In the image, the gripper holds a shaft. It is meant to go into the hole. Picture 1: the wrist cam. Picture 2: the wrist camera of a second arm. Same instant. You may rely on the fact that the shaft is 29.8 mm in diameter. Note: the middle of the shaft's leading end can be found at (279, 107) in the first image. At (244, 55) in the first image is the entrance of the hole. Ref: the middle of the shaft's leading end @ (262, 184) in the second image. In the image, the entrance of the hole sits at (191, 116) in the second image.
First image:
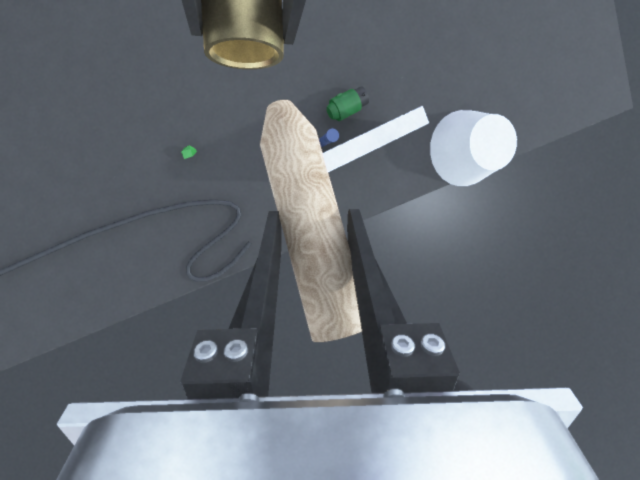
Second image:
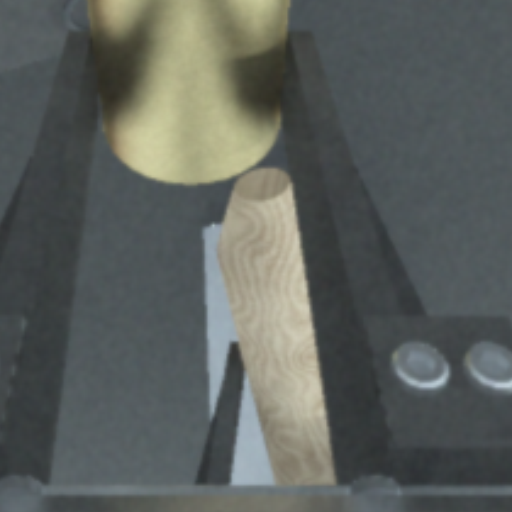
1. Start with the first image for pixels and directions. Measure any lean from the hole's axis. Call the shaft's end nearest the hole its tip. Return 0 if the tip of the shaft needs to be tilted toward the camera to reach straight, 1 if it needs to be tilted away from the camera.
0
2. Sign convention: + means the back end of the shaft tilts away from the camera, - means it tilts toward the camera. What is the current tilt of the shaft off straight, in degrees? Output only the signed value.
-14.2
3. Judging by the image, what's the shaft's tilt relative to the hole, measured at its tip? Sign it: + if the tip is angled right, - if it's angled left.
-12.1°
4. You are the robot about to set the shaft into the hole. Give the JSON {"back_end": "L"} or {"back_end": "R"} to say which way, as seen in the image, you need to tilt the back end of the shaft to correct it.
{"back_end": "L"}
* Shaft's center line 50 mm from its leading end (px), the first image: (304, 197)
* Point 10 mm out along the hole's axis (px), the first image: (245, 76)
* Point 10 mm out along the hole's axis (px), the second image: (192, 147)
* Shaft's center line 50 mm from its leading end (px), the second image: (294, 335)
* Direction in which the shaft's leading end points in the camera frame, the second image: [-0.22, -0.87, -0.45]
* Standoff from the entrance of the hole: 24.4 mm
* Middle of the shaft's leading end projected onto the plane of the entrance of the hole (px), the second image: (266, 112)
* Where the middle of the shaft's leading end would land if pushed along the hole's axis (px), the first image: (277, 57)
